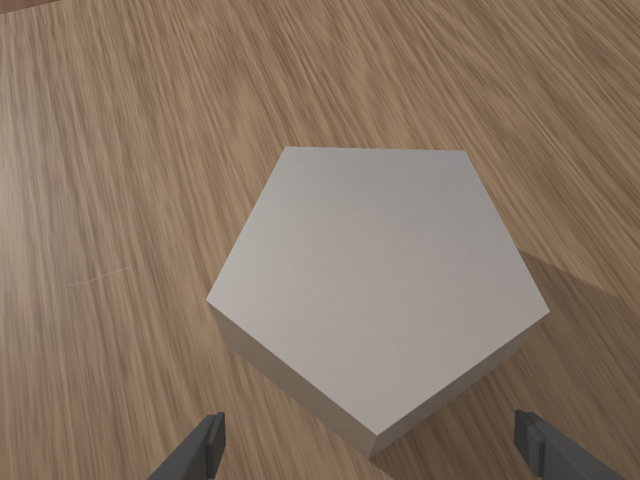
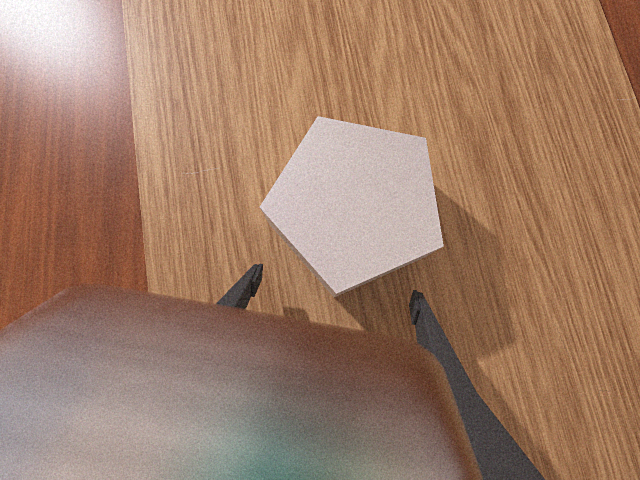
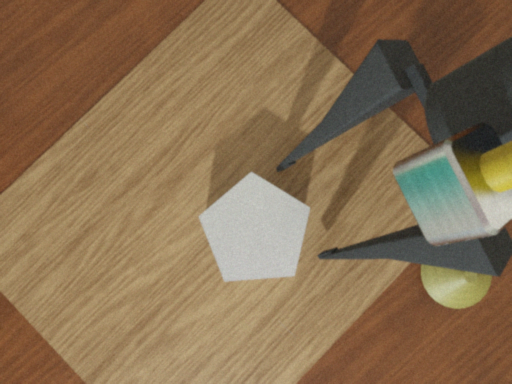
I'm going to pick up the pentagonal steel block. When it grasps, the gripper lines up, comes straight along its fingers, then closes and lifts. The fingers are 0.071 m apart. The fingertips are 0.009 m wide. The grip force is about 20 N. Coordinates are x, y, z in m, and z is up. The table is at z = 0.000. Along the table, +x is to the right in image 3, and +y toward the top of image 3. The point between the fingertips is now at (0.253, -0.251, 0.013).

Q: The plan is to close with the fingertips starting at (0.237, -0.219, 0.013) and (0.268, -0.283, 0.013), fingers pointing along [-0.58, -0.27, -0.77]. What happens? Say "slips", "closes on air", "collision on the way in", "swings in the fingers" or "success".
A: slips
